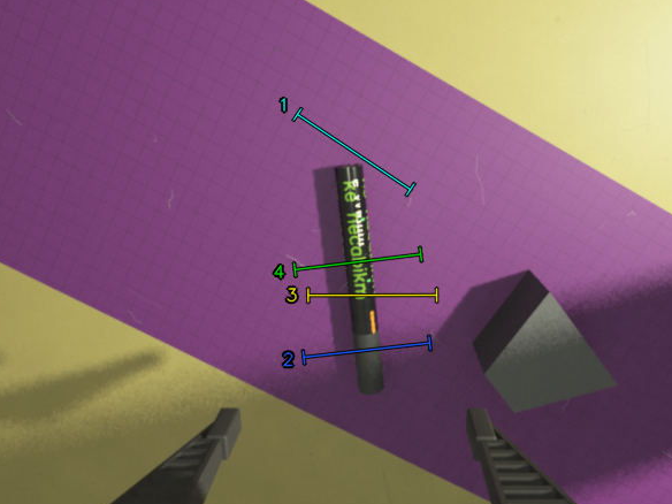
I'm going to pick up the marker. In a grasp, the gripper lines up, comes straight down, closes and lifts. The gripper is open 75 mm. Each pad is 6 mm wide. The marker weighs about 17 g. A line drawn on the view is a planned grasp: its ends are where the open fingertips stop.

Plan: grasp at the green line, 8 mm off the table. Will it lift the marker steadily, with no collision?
Yes.
